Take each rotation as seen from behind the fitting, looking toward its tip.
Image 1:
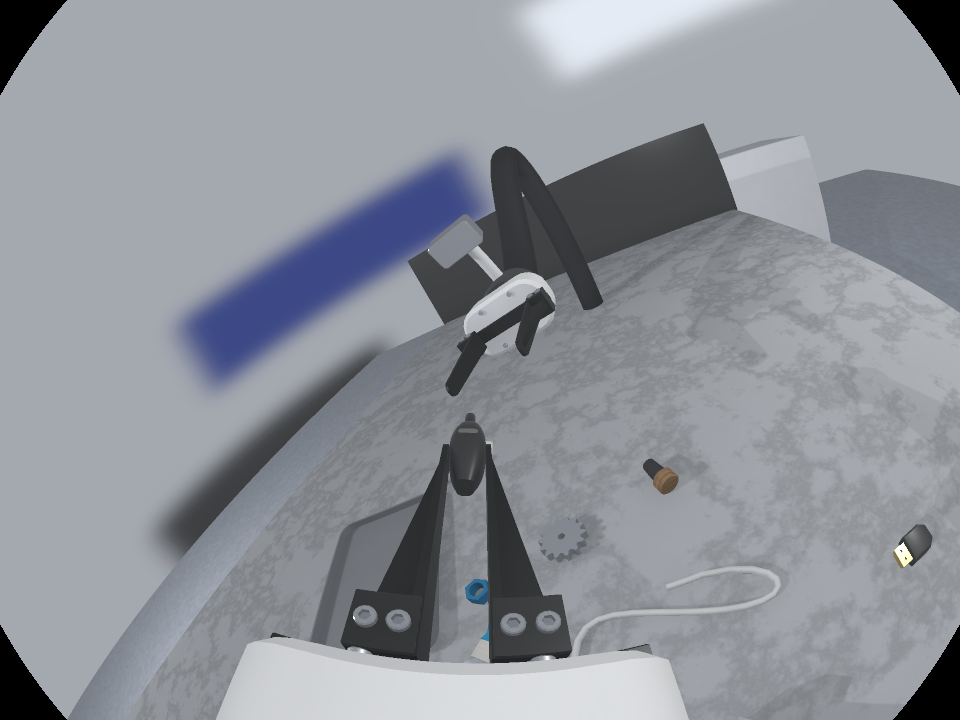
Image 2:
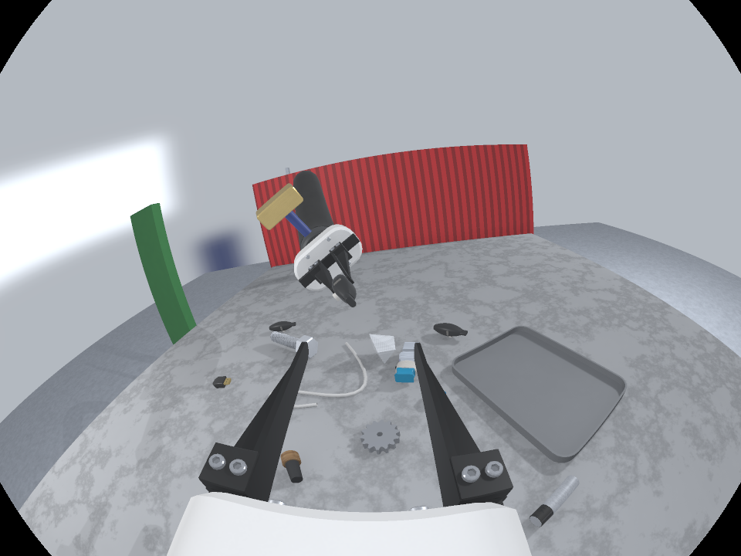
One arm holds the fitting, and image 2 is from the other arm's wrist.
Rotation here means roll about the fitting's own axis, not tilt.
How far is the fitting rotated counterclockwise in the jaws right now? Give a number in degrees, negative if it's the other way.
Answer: -2
